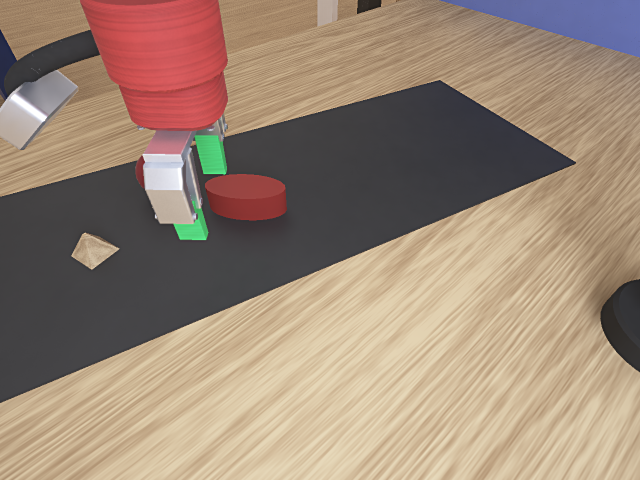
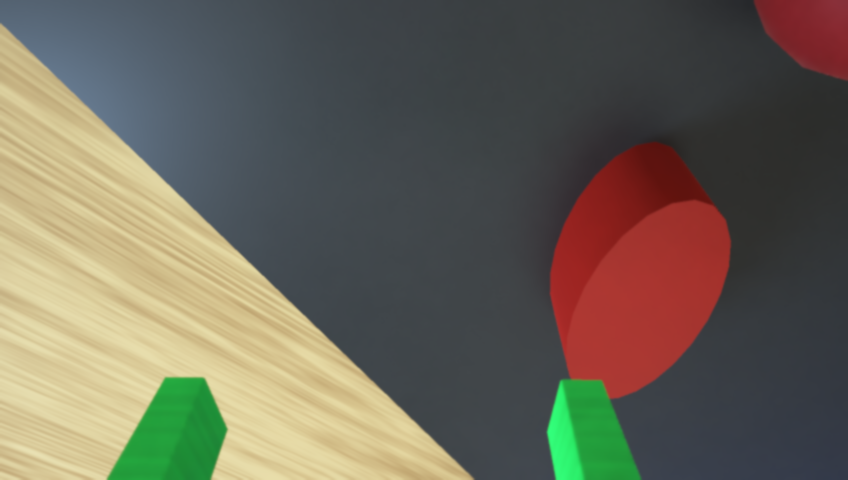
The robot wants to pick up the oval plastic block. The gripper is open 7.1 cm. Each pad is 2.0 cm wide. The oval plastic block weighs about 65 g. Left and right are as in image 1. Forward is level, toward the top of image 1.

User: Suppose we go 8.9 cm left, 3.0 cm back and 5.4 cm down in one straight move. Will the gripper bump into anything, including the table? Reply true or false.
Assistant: false
